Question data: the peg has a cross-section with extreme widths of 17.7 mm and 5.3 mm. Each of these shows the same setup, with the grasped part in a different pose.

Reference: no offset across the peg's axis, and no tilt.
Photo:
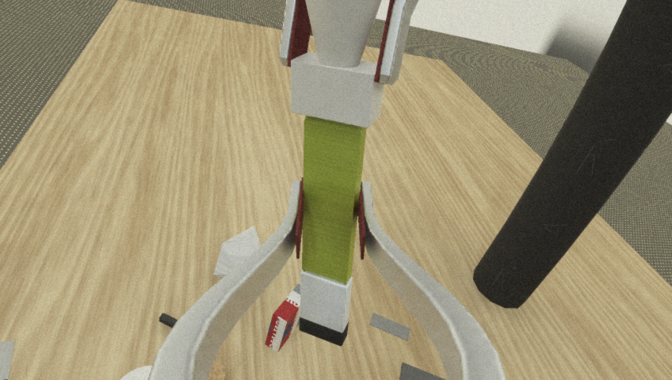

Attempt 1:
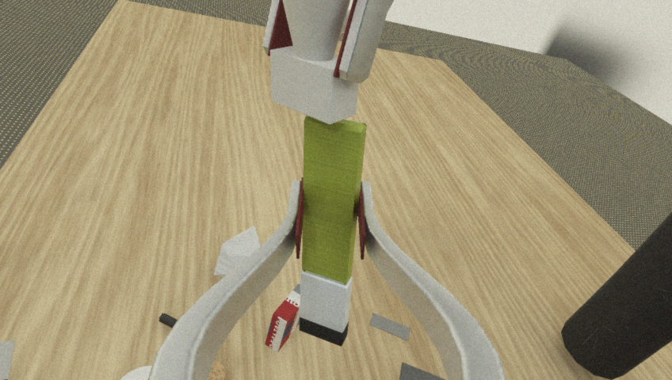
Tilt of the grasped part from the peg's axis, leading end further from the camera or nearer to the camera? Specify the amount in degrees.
0 degrees
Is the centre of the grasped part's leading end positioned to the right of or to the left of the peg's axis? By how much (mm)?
left, 7 mm
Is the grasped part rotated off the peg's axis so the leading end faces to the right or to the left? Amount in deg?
0 degrees
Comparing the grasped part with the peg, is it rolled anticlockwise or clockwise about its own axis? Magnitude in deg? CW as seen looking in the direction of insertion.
clockwise, 19 degrees
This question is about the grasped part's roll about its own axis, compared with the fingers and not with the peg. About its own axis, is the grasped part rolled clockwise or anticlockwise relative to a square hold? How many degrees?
0 degrees
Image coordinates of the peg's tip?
(335, 119)

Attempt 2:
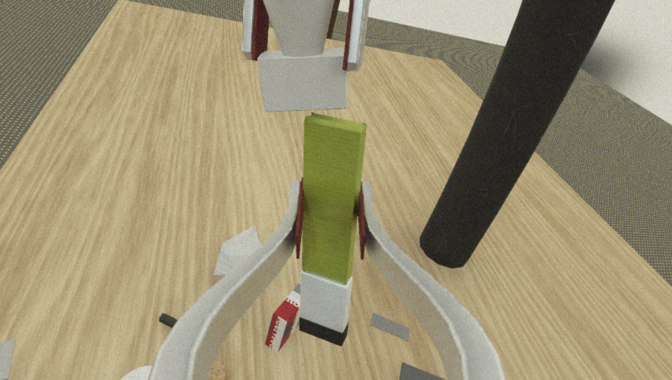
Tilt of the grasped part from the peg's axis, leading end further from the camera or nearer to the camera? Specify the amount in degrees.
nearer, 2 degrees
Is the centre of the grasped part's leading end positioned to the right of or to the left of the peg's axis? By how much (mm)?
left, 9 mm
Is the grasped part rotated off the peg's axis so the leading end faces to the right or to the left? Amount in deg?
right, 5 degrees
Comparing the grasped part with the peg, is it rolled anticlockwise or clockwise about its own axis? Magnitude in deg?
anticlockwise, 24 degrees
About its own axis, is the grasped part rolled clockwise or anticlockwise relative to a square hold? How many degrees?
anticlockwise, 12 degrees
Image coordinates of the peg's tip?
(335, 119)

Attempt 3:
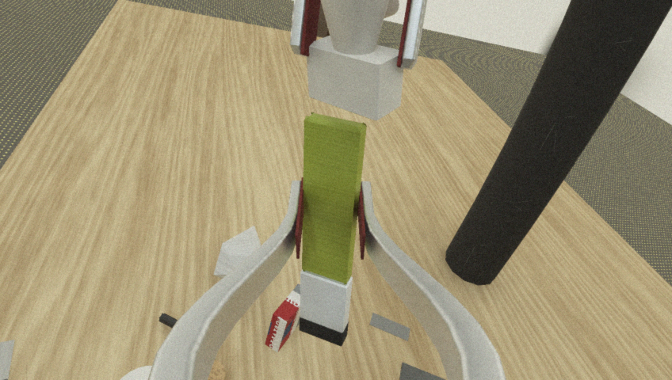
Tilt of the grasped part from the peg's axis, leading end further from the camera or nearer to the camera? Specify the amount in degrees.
further, 5 degrees
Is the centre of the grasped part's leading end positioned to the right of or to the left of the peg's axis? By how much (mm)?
right, 5 mm
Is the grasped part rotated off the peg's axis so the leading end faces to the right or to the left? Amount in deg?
right, 4 degrees
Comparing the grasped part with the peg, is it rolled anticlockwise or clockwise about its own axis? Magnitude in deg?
clockwise, 18 degrees
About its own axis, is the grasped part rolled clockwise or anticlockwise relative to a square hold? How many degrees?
clockwise, 25 degrees
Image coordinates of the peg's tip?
(335, 119)

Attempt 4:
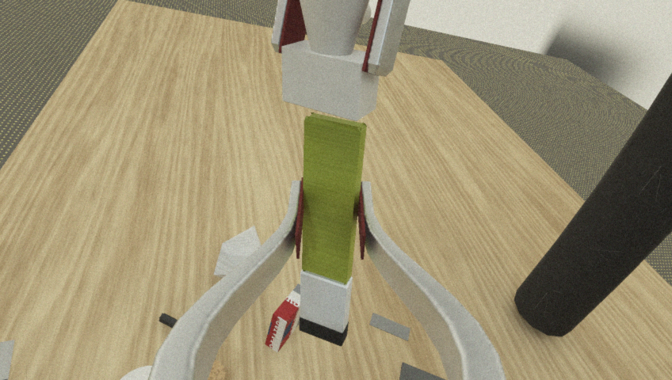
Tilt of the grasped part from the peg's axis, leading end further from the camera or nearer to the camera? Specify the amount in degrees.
0 degrees
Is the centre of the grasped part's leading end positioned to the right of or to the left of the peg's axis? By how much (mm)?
left, 2 mm
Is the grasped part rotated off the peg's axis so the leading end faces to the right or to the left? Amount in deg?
0 degrees
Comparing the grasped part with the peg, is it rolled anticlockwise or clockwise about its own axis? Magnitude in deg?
clockwise, 9 degrees
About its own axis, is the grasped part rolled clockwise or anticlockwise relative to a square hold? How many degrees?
0 degrees
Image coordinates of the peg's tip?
(335, 119)

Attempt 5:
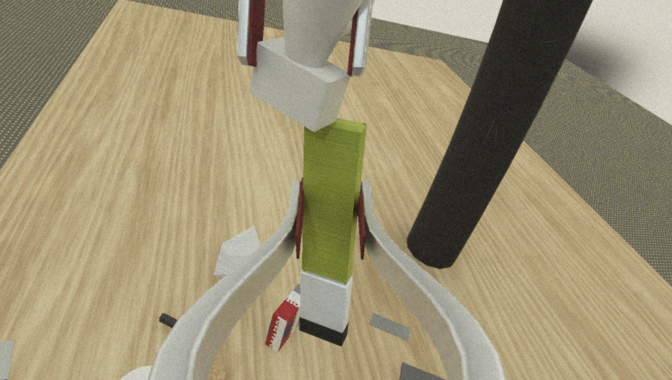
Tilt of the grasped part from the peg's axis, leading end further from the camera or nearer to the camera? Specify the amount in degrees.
further, 7 degrees
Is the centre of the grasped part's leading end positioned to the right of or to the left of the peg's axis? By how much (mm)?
left, 12 mm
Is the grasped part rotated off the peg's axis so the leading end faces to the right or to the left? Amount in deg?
left, 13 degrees
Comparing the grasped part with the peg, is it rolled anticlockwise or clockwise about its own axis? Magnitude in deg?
clockwise, 10 degrees
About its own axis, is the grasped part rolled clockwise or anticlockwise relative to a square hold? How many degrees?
clockwise, 25 degrees
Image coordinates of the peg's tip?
(335, 119)

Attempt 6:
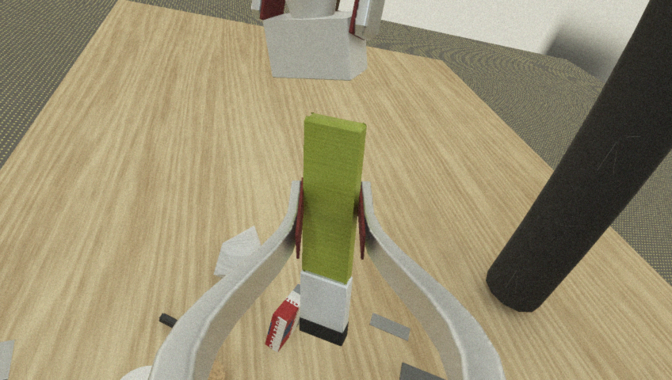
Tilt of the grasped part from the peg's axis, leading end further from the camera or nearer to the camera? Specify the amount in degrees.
nearer, 2 degrees
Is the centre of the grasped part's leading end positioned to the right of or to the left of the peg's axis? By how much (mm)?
left, 5 mm
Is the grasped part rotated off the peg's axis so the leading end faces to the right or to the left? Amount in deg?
right, 8 degrees
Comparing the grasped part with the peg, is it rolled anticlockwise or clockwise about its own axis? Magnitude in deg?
clockwise, 3 degrees
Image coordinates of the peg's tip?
(335, 119)
